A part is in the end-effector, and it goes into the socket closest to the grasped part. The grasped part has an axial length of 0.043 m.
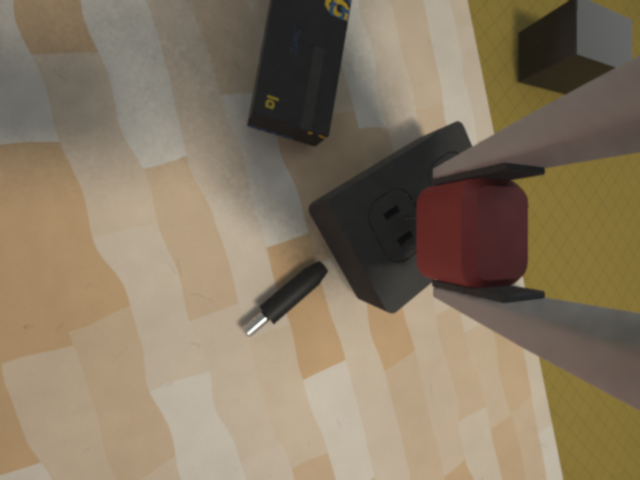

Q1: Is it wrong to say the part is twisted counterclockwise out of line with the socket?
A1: Yes
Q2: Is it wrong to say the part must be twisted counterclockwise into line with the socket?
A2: No
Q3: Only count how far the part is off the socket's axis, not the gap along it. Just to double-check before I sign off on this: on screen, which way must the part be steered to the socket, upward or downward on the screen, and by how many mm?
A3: Upward, 3 mm
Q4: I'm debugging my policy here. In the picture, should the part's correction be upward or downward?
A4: Upward
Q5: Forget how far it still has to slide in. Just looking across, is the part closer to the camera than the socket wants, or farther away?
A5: farther away
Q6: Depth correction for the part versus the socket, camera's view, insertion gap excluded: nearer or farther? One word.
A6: nearer
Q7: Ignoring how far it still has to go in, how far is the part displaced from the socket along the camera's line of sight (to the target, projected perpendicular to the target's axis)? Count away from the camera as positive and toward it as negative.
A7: +3 mm
